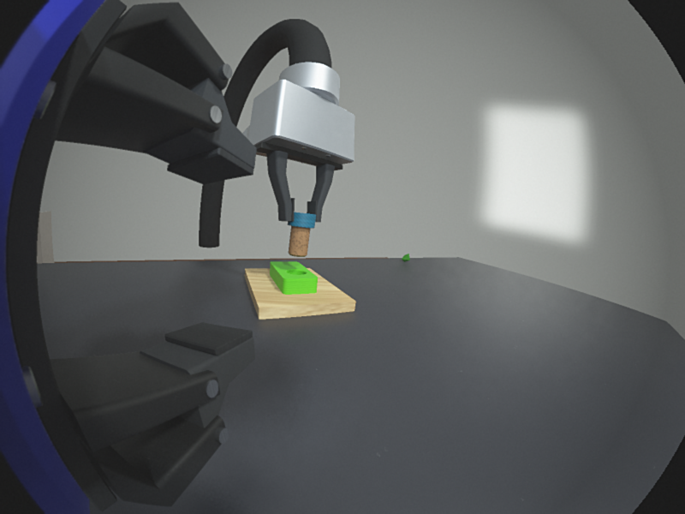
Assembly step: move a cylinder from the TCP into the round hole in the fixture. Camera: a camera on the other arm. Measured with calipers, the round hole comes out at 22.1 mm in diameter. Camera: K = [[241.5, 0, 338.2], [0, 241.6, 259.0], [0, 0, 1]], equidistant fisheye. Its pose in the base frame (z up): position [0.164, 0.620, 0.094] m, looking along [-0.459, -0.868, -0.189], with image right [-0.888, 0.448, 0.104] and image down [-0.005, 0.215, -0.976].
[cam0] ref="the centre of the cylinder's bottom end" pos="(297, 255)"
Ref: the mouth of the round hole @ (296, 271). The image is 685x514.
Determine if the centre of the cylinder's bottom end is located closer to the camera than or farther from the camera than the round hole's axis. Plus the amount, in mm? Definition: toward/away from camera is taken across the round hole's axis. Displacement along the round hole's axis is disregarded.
Unclear from this view: somewhere between 11.0 mm closer and 8.0 mm farther. A closer look or another angle would help.
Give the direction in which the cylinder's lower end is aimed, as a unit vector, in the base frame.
[0.05, 0.02, -1.00]
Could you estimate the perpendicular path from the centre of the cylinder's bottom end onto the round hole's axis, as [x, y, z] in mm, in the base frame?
[0.0, 0.0, 0.0]
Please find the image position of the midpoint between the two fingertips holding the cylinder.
(300, 221)
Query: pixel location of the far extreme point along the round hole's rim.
(296, 269)
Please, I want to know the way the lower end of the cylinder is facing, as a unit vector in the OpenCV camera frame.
[-0.14, 0.98, 0.15]
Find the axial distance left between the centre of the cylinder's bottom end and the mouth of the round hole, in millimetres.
18.0
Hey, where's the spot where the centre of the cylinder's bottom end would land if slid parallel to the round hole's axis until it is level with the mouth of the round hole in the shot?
(296, 271)
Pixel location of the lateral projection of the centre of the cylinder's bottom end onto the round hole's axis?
(297, 255)
